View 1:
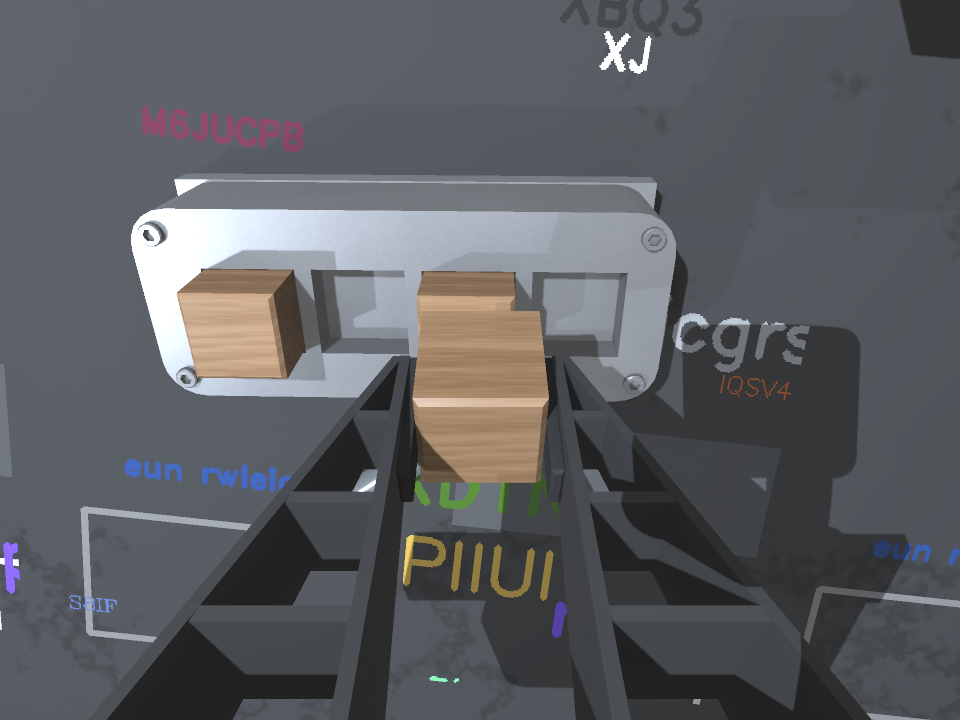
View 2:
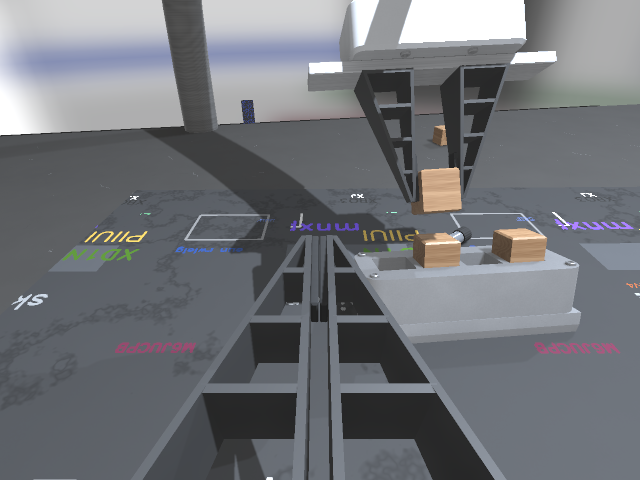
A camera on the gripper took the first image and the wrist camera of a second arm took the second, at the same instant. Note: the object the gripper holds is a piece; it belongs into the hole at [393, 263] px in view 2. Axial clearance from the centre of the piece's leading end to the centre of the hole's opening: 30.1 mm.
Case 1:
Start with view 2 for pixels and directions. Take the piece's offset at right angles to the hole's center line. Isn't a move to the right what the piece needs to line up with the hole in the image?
No
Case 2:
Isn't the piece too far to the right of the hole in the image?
Yes
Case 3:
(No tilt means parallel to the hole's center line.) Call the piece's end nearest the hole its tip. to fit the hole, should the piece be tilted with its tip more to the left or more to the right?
left
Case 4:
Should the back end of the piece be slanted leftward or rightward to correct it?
It should be slanted rightward.
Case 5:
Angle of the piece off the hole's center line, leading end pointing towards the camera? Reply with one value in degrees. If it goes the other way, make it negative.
+13
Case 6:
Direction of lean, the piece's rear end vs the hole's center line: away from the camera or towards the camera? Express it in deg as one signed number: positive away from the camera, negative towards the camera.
+13
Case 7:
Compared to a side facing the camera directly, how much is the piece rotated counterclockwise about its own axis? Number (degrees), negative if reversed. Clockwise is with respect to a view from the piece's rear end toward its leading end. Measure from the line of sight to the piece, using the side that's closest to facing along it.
+21
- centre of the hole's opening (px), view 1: [576, 316]
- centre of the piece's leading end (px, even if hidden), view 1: [481, 351]
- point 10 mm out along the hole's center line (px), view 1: [581, 334]
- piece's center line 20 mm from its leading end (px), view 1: [480, 433]
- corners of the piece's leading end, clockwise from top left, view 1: [428, 312], [533, 312], [528, 386], [433, 386]
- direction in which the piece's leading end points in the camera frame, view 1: [0.00, -0.68, 0.73]
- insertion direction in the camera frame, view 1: [0.02, -0.48, 0.88]
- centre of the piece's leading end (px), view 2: [435, 213]
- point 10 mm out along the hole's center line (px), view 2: [393, 247]
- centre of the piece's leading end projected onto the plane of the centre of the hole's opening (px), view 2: [433, 264]
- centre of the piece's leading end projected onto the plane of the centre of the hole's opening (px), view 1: [484, 290]
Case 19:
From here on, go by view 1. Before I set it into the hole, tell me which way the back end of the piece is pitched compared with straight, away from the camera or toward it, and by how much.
Away from the camera by 14°
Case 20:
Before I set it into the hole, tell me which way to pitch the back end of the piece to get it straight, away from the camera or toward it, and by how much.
Toward the camera by 14°
